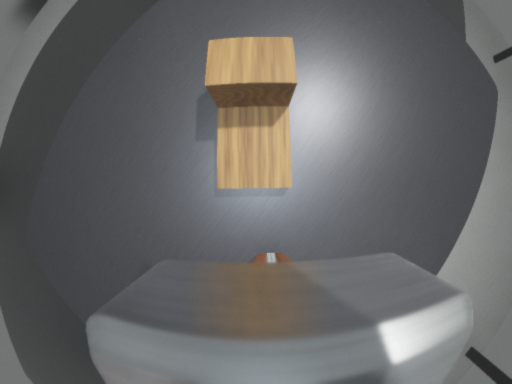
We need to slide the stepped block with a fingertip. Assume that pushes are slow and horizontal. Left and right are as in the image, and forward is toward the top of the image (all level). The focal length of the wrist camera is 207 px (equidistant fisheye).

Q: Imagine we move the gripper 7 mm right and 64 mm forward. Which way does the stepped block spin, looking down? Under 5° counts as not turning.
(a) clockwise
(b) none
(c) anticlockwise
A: c

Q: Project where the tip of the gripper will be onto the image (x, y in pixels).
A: (282, 159)

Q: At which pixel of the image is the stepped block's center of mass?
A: (252, 100)

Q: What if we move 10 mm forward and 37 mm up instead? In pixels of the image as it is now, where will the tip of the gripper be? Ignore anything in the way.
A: (273, 266)

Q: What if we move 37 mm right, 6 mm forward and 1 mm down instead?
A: (324, 248)
